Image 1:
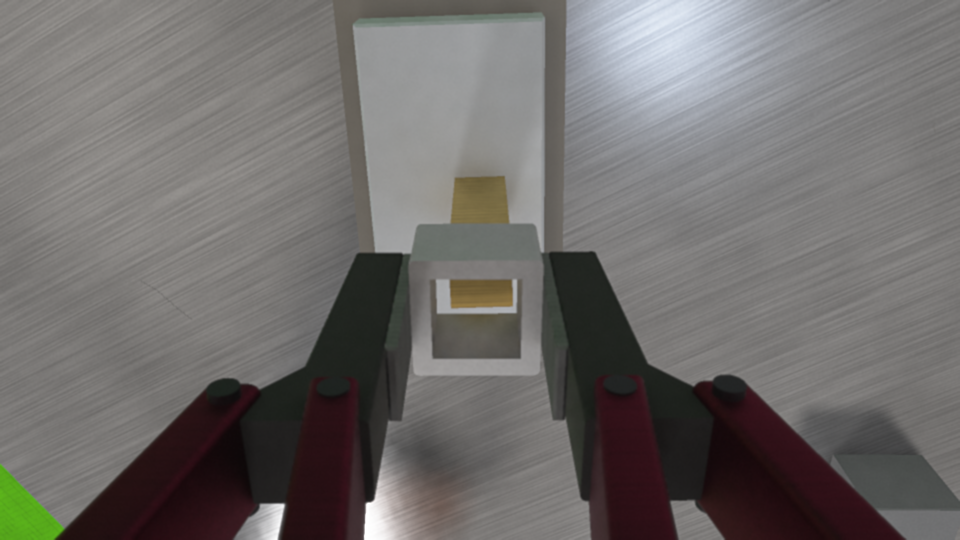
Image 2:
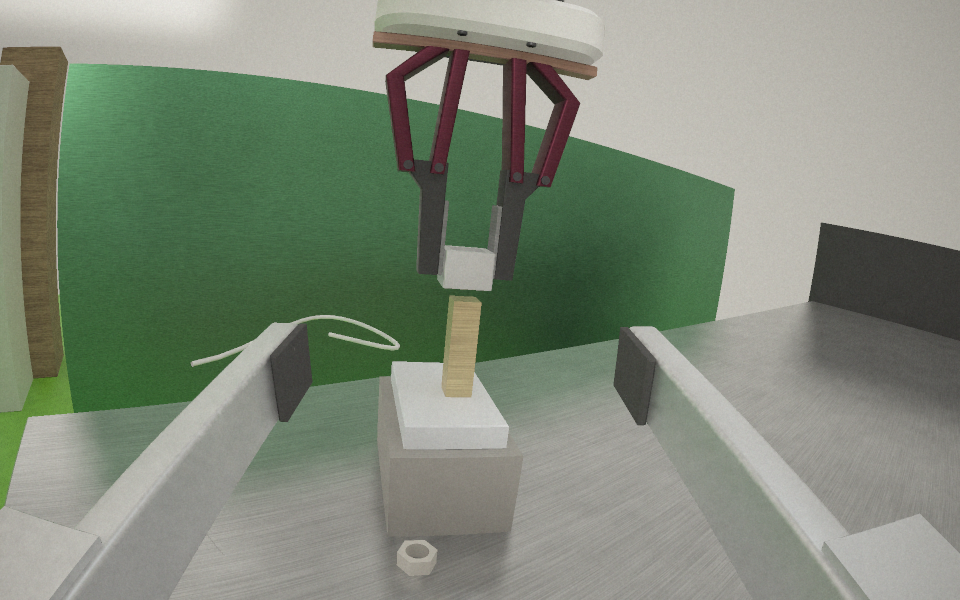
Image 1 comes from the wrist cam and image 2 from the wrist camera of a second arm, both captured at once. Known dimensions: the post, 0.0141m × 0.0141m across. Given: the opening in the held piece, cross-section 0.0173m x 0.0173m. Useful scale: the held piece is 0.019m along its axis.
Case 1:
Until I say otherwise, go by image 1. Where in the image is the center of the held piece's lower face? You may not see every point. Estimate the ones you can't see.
(476, 277)
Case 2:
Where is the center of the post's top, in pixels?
(480, 279)
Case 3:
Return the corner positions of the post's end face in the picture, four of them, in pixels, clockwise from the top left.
(447, 251), (512, 249), (513, 306), (450, 308)
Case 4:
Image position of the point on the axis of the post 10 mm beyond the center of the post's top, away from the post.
(481, 300)
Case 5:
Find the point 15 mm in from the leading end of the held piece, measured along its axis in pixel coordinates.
(476, 310)
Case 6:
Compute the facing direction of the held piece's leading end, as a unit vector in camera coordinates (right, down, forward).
[0.00, -0.42, 0.91]
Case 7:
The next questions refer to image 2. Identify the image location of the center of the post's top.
(465, 299)
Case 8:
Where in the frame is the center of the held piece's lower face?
(463, 285)
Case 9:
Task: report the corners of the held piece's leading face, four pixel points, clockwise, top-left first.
(436, 279), (481, 282), (492, 291), (442, 288)
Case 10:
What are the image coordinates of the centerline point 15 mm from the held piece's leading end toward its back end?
(466, 256)
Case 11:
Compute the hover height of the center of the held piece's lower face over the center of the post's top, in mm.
6.5 mm
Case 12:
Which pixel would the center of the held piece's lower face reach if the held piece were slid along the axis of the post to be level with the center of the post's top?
(462, 297)
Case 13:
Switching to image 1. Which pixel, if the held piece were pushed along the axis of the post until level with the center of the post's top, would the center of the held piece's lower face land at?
(476, 264)
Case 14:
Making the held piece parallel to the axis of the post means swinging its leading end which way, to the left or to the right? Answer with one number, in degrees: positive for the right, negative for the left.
0
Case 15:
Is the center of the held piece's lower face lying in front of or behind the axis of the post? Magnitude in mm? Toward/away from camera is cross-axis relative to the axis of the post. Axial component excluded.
in front, 3.6 mm
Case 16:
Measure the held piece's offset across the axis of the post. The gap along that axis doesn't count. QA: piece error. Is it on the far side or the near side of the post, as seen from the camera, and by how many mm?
Near side, 3.6 mm
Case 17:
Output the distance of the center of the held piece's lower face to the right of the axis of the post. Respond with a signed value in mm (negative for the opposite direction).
-0.9
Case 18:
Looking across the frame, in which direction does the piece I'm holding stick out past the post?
To the left.
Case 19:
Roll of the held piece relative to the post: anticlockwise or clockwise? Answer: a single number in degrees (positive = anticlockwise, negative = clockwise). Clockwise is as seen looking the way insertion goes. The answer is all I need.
-2
